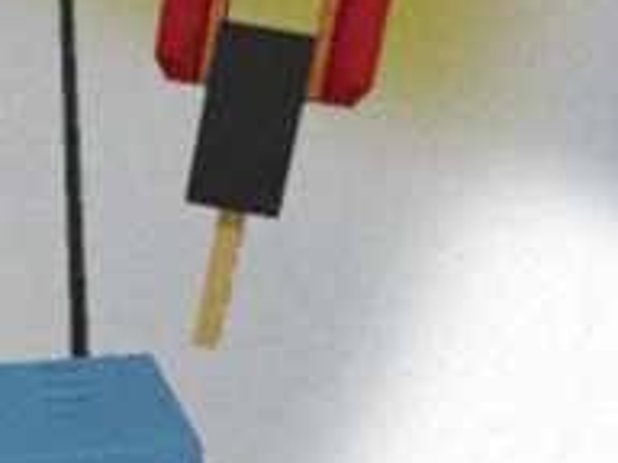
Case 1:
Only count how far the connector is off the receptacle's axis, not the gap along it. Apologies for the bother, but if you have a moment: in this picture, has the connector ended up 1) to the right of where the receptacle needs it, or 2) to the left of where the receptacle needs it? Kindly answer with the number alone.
1
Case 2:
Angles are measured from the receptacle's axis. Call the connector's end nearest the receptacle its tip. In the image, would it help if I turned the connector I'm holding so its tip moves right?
Yes
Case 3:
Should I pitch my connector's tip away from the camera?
Yes.
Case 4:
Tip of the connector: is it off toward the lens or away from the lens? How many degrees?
Toward the lens, 2°
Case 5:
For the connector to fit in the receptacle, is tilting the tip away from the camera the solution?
Yes
